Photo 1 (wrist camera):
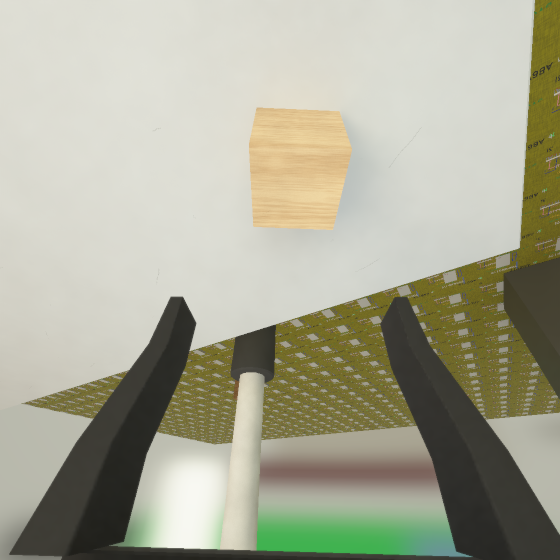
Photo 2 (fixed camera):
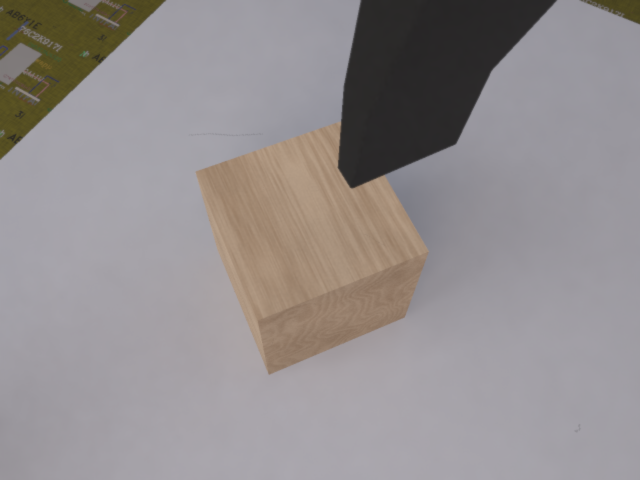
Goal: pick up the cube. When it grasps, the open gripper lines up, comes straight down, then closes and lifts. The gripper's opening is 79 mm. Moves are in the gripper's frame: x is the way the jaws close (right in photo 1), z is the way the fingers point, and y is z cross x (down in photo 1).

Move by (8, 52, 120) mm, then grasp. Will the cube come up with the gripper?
No

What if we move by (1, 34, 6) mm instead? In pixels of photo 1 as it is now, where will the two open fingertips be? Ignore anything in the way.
(213, 336) and (366, 337)

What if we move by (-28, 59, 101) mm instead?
(205, 246) and (301, 245)

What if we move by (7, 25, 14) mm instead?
(223, 315) and (379, 316)

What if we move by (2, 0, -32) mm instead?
(173, 392) and (416, 395)

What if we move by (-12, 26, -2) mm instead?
(178, 343) and (345, 344)

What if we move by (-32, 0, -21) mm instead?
(88, 360) and (308, 362)

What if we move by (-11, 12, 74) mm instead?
(205, 220) and (334, 219)

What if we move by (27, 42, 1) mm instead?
(264, 352) and (415, 353)
